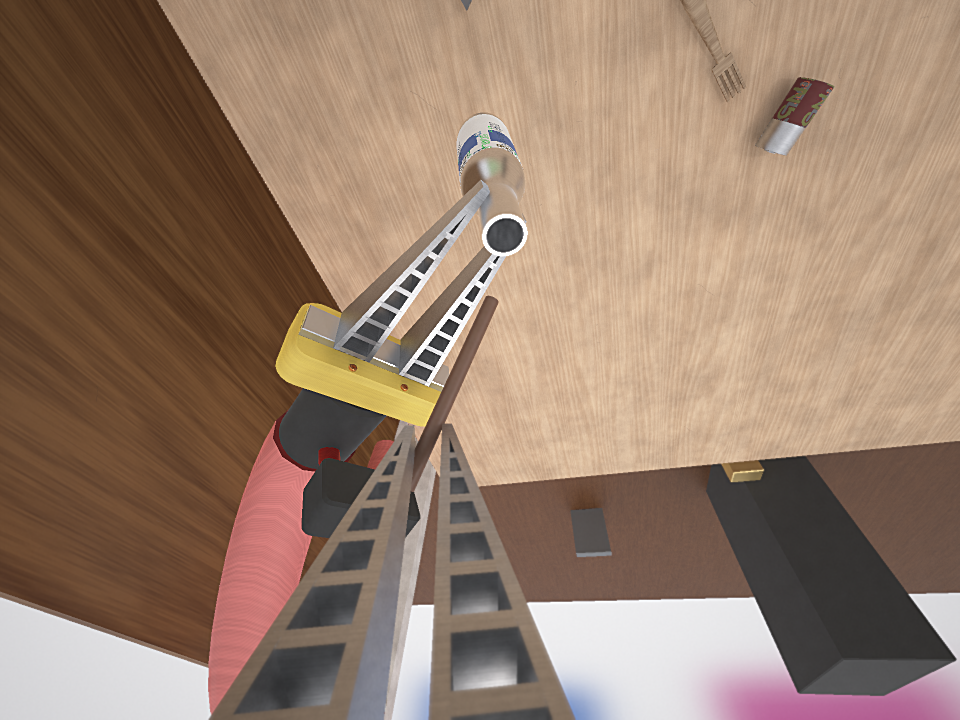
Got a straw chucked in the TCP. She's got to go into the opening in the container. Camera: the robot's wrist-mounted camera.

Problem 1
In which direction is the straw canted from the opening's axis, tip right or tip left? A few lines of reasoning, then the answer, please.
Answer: Tip at x=491, y=300
50 mm back along its center line: x=448, y=394
If it were straight, that would be at x=504, y=382
The difference has a component of 61.4 px left
At about 2.43 px/mm, that's 61.4 / 2.43 = 25.3 mm
Its tail end leans asin(25.3 / 50) = 30° that way, so its tip points right
Final answer: right

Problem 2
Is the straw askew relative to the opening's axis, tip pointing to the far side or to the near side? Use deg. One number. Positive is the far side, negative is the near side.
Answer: -17

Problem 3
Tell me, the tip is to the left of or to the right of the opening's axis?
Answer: left

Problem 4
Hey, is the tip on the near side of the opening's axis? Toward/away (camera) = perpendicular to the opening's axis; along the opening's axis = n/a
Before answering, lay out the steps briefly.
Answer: Tip at x=491, y=300, opening at x=504, y=236
Gap along the axis ≈ 9.6 mm
Pushed straight in, it lands at x=490, y=287
Its miss has a component of 47.4 px to the far side
Scale that way ≈ 1.84 px/mm
Offset = 47.4 / 1.84 = 25.8 mm
Final answer: no
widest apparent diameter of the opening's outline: 39 px
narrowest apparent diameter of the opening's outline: 34 px
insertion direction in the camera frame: [-0.08, -0.74, 0.67]
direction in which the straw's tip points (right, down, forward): [0.38, -0.87, 0.32]
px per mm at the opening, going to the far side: 2.1
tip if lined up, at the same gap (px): x=507, y=247
